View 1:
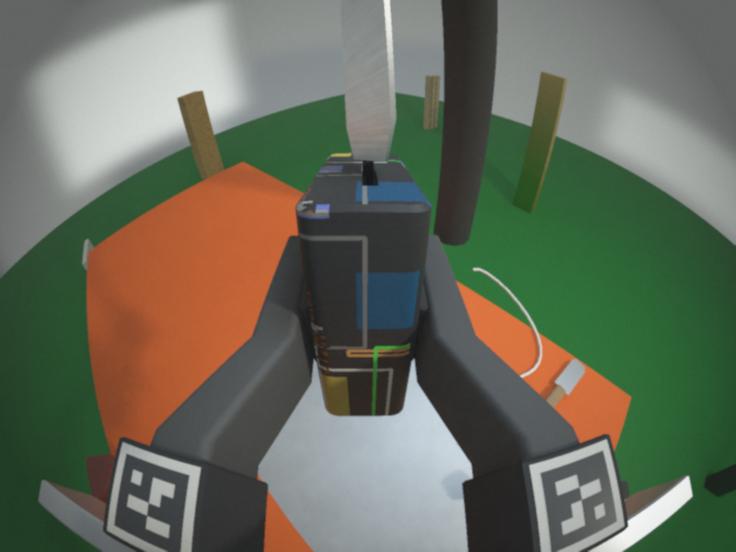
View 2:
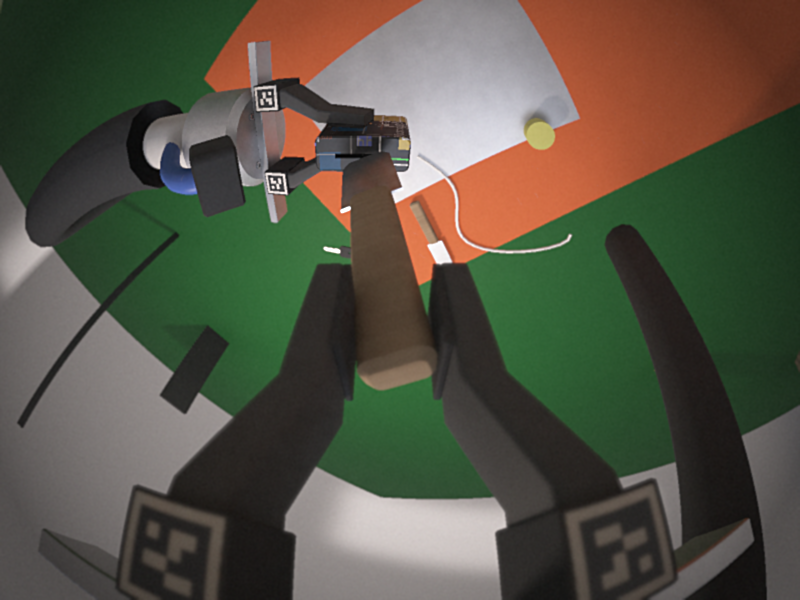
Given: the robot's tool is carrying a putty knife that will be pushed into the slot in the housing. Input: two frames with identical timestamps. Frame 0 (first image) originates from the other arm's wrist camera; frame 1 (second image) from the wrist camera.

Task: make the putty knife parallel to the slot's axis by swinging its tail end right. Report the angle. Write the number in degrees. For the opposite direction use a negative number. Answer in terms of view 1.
3
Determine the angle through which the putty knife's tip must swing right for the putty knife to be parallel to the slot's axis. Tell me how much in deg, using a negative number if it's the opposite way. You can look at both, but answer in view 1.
-3
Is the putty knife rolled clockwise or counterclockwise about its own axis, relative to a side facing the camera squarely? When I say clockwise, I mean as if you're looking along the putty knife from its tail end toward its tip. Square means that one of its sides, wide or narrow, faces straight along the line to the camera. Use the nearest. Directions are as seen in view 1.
counterclockwise
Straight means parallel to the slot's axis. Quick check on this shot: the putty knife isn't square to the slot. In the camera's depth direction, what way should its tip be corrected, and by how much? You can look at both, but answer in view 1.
Away from the camera, 7°
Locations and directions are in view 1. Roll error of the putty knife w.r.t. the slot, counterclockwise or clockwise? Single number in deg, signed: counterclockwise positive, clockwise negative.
21
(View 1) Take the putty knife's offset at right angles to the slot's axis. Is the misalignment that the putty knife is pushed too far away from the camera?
Yes
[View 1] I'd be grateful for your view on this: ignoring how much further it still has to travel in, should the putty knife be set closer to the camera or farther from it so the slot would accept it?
closer
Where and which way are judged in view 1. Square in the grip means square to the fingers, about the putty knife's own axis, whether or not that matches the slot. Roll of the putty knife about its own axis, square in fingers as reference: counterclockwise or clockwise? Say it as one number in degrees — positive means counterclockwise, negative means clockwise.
18
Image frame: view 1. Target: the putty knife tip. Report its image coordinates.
[368, 160]
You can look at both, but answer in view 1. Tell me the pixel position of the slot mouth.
[368, 170]
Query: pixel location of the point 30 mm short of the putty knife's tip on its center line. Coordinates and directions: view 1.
[362, 31]
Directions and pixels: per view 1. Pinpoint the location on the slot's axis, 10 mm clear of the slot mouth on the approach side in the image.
[369, 123]
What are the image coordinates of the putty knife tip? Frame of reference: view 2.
[365, 157]
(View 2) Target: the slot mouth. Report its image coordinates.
[360, 156]
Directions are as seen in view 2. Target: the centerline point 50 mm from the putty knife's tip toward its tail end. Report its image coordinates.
[371, 196]
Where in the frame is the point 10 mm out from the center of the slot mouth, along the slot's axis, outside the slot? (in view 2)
[358, 162]
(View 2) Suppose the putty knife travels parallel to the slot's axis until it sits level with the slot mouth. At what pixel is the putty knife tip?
[365, 156]
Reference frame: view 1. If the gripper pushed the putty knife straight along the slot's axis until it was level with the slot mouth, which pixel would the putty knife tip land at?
[368, 167]
